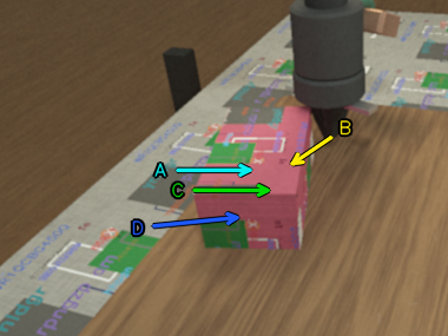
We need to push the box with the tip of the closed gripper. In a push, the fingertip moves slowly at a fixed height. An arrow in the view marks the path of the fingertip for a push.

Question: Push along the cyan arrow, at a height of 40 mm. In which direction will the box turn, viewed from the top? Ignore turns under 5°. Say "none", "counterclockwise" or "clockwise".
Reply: counterclockwise
